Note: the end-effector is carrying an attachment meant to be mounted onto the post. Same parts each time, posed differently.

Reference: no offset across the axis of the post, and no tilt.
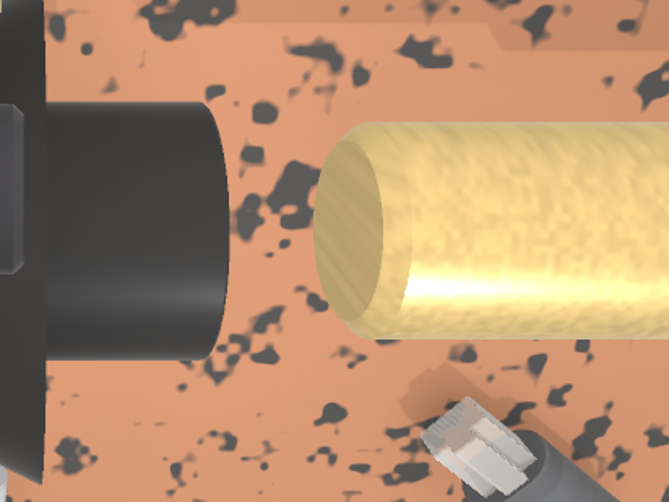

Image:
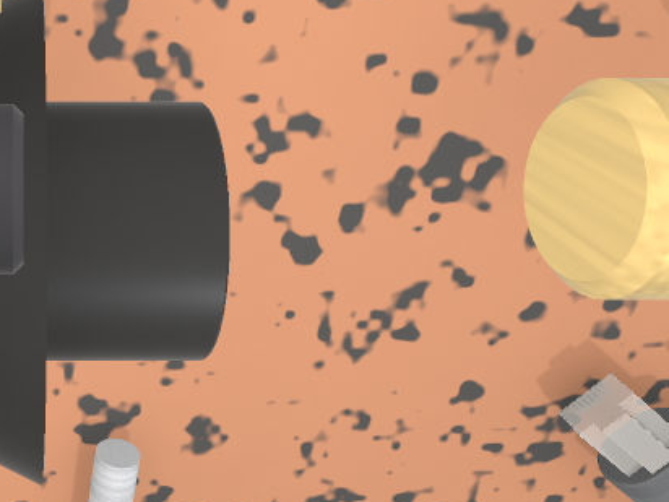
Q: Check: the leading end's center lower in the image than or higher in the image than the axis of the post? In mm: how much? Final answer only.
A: Lower, 4.6 mm

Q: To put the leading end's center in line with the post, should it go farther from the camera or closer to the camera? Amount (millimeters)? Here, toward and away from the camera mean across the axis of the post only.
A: Closer, 2.0 mm
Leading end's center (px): (198, 230)
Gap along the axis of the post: 41.4 mm
